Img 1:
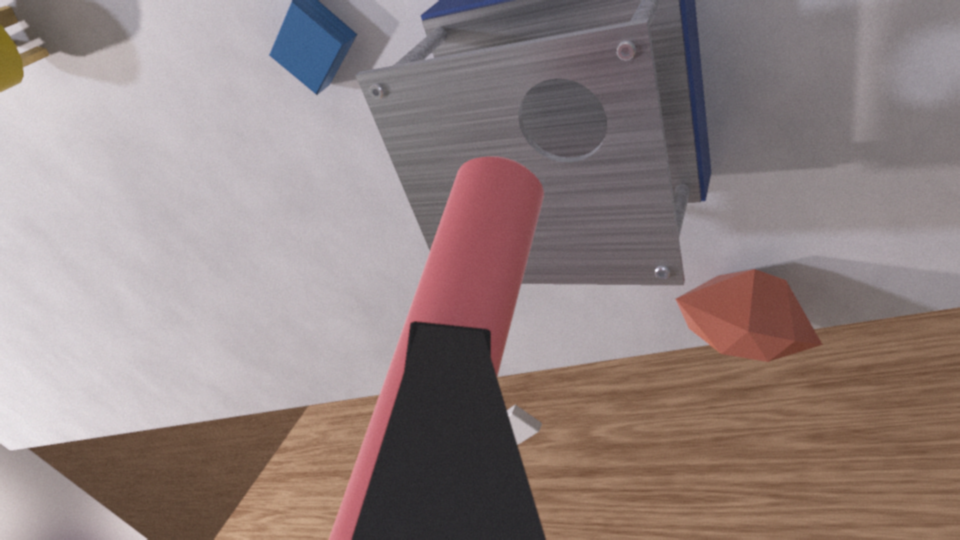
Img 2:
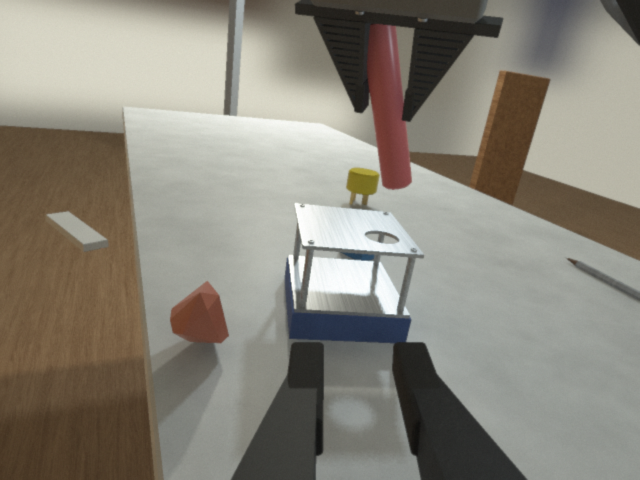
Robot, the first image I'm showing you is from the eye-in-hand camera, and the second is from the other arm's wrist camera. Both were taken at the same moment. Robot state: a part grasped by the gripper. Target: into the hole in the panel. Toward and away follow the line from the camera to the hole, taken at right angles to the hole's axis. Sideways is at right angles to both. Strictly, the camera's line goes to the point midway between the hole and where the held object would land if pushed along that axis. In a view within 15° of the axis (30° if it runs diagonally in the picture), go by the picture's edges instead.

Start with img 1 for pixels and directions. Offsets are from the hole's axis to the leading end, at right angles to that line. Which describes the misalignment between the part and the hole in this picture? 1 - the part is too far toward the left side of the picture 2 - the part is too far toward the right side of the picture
1
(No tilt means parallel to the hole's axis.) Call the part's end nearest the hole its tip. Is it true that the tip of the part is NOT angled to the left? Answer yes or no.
no
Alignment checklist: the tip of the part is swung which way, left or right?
left
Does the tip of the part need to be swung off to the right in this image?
Yes.
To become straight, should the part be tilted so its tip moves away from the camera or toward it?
It should be tilted so its tip moves away from the camera.
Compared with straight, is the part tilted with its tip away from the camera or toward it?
It's tilted with its tip toward the camera.
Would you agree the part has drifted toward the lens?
Yes
